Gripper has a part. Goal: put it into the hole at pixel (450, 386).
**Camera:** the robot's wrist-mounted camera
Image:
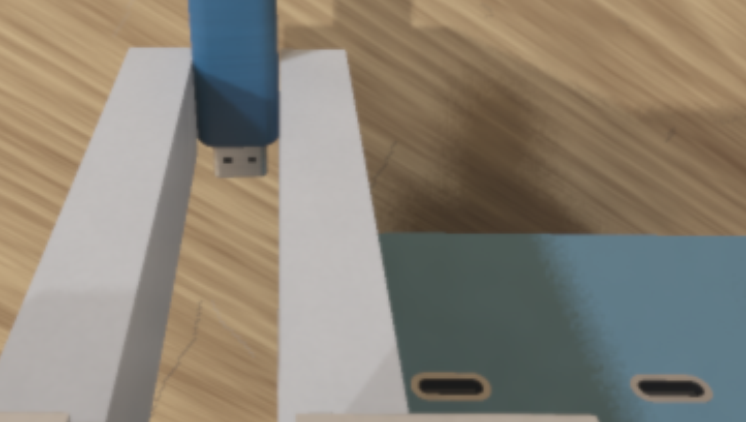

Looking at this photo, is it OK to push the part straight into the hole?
Not yet. Move the part 31 mm to the right and 25 mm toward the viewer. Then guide it straight in.

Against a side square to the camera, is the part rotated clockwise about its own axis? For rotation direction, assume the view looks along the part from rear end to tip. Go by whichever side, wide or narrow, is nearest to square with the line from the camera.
Yes

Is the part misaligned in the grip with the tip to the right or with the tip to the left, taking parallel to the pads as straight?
Right
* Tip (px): (241, 173)
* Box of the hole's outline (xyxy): [418, 378, 483, 395]
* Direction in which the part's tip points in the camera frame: [0.02, 0.92, 0.38]
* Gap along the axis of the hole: 14 mm
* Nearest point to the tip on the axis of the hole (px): (460, 298)
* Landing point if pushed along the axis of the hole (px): (241, 250)
